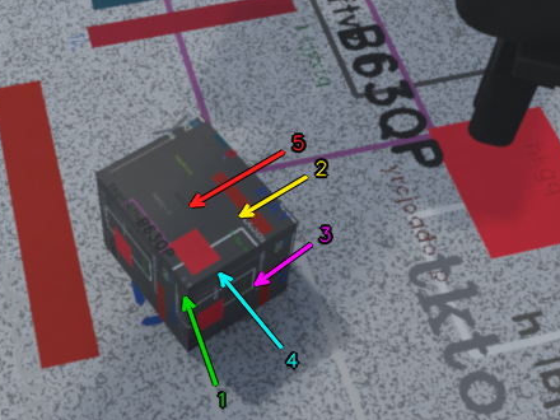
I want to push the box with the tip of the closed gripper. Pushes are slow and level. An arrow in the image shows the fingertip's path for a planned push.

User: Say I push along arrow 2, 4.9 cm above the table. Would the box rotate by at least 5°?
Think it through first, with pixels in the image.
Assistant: The push goes from (305, 177) to (241, 215).
In the image, it goes mostly left.
The center of mass is at (194, 233). Projected to the push's height, it's at (194, 207).
The push's line passes below the center of mass.
Pushing left, below the center of mass, turns it clockwise.
Answer: Yes
